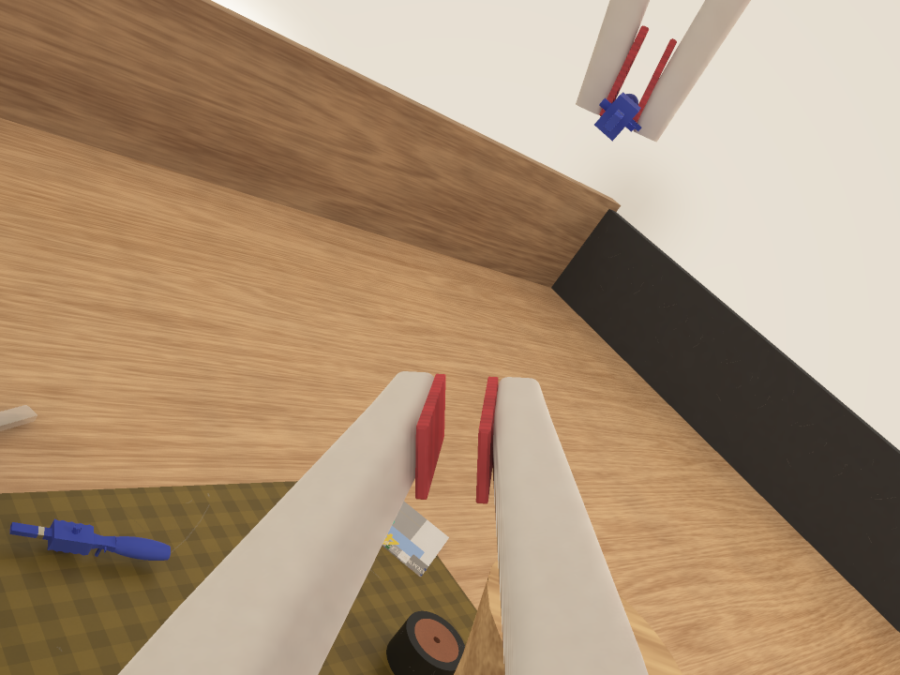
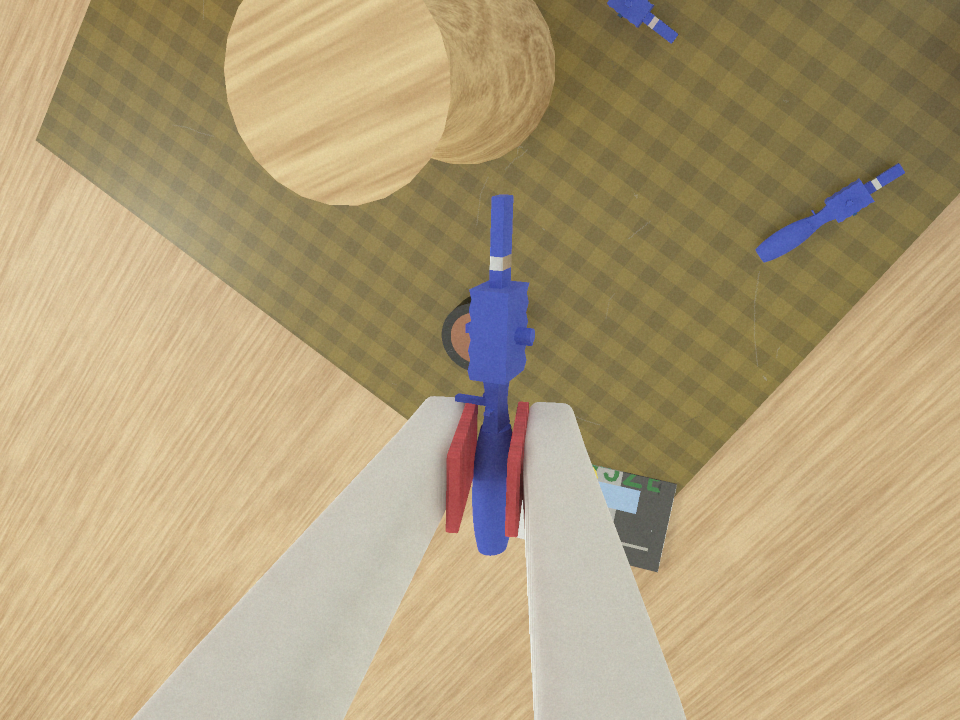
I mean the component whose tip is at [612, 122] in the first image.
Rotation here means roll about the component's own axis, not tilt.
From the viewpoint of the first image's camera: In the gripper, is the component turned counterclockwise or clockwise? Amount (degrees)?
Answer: Clockwise, 16°

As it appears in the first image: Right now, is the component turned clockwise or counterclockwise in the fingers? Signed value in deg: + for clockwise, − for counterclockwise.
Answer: 16

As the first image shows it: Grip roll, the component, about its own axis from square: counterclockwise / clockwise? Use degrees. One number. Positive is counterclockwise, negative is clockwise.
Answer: -16
